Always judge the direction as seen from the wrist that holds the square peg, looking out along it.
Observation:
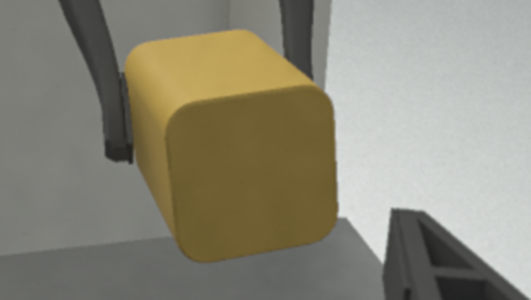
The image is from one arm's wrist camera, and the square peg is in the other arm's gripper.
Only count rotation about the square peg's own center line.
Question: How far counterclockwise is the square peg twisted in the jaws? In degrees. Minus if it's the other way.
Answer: -5
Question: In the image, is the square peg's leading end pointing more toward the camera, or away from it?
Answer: Toward
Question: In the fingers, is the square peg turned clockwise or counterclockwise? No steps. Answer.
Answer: Clockwise
